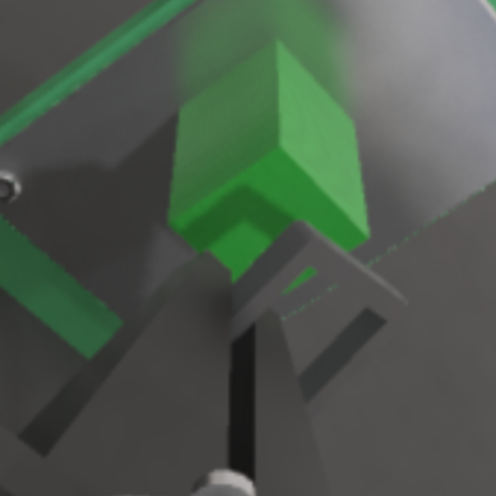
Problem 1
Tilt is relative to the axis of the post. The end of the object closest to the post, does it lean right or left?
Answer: It leans left.
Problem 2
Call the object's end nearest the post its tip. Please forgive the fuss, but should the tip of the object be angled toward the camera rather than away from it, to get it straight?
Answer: No
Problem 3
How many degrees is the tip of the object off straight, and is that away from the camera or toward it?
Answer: 8°, toward the camera
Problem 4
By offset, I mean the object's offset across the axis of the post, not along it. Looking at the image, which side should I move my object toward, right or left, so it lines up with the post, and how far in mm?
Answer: Left, 1 mm
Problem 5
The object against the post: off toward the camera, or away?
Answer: away
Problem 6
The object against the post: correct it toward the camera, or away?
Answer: toward the camera
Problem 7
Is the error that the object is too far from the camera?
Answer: Yes
